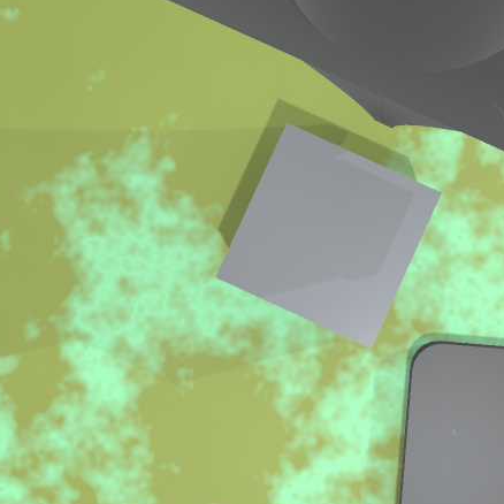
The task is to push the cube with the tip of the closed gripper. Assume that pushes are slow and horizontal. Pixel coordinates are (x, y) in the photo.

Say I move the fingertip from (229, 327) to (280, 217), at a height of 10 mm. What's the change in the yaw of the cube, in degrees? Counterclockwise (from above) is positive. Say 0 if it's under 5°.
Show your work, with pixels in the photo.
In the photo, it goes mostly up.
The center of mass is at (332, 238).
The push's line passes left of the center of mass.
Pushing up, left of the center of mass, turns it clockwise.
Answer: -30
